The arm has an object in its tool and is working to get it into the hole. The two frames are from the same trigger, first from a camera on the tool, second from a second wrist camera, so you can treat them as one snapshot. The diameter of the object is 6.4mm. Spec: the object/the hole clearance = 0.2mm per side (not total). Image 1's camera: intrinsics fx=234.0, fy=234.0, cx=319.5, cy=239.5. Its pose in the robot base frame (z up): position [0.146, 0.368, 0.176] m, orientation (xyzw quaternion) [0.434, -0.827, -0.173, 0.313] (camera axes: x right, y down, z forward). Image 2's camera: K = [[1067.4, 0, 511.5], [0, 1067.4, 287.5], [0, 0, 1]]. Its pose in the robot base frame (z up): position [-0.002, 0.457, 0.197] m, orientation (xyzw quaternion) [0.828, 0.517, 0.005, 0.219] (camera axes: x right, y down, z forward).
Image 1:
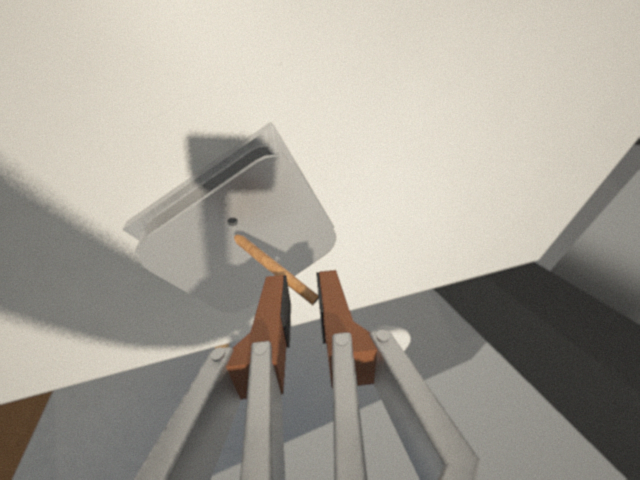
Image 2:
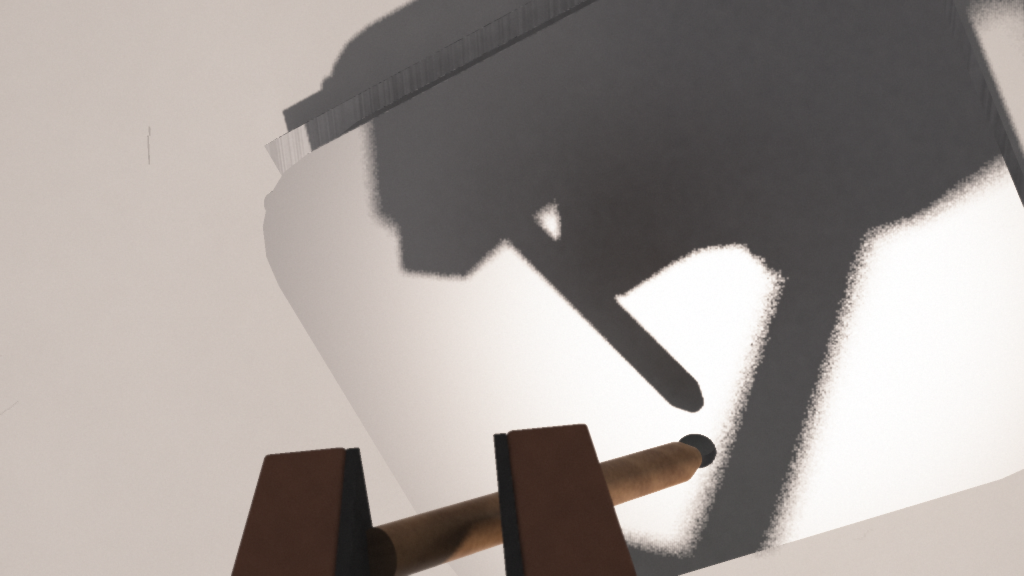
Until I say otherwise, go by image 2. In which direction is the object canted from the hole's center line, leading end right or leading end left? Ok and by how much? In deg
32° right

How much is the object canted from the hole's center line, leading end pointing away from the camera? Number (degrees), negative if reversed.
+13

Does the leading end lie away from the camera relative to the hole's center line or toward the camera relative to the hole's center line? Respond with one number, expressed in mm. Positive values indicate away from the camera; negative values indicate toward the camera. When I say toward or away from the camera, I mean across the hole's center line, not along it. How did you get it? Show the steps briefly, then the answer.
Image 2: leading end at (692, 457), hole at (695, 451)
Image 1: leading end at (236, 236), hole at (232, 221)
Let g be the gap along the axis, d the offset away from image 2's camera, and s the offset to the right in image 2
s ≈ -0.4 mm
In image 2 it looks 1.1 mm out along the axis: 0.51 g + 0.86 d = 1.1
In image 1 it looks 9.4 mm out along the axis: 0.5 g - 0.86 d = 9.4
Solving: g = 10.4 mm, d = -4.9 mm
=> -4.9

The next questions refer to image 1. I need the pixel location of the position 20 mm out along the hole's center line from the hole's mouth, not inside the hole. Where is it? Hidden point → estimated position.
(235, 239)

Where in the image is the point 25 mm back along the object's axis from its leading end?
(264, 259)

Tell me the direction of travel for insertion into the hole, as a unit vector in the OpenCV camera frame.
[-0.37, -0.56, 0.74]

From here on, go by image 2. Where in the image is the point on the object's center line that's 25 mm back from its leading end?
(592, 488)

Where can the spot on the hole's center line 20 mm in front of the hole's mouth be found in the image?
(687, 518)

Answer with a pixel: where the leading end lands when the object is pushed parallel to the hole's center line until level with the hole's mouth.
(696, 425)

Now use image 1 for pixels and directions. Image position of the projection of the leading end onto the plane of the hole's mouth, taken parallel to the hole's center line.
(234, 228)
